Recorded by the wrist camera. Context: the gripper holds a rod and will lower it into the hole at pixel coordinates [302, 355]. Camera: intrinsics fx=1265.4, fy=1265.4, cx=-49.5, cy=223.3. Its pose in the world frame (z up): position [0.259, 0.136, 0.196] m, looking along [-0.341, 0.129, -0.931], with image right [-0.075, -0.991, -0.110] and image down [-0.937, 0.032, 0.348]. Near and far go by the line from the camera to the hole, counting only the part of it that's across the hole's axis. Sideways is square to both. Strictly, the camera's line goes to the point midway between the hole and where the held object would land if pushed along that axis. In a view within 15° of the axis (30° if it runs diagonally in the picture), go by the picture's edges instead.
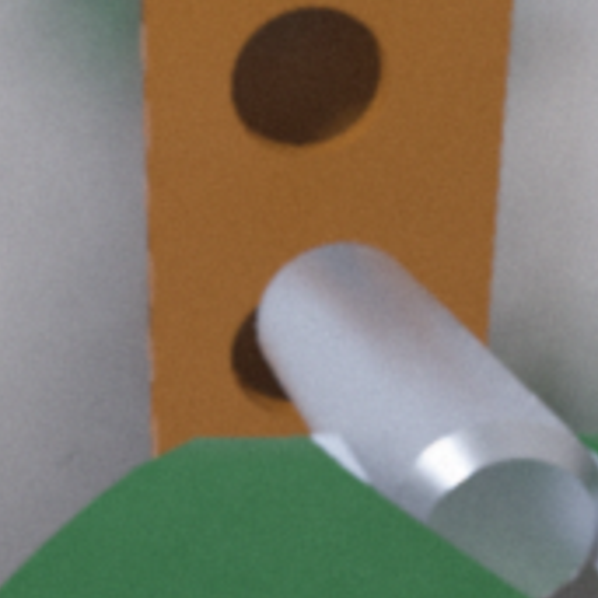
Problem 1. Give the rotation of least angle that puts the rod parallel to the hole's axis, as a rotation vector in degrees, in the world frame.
[-8, -1, 0]

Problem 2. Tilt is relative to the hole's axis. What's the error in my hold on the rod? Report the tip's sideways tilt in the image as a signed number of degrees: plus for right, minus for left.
-8°

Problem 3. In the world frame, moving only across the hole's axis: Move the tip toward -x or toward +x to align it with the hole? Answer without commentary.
-x

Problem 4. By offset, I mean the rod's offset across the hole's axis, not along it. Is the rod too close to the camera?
Yes.

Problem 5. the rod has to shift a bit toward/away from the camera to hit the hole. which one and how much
away, 11.7 mm

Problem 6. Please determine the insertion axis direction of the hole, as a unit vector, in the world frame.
[0.00, 0.00, -1.00]

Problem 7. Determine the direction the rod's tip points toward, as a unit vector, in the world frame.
[-0.02, 0.13, -0.99]

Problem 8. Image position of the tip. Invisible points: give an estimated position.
(332, 311)

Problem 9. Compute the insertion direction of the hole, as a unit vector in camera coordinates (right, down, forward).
[0.11, -0.35, 0.93]

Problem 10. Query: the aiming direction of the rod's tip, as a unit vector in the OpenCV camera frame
[-0.02, -0.32, 0.95]

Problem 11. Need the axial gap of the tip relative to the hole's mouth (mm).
15.9 mm

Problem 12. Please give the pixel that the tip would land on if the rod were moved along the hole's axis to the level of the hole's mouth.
(306, 248)

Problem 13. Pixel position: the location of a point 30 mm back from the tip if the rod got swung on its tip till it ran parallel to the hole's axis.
(404, 485)
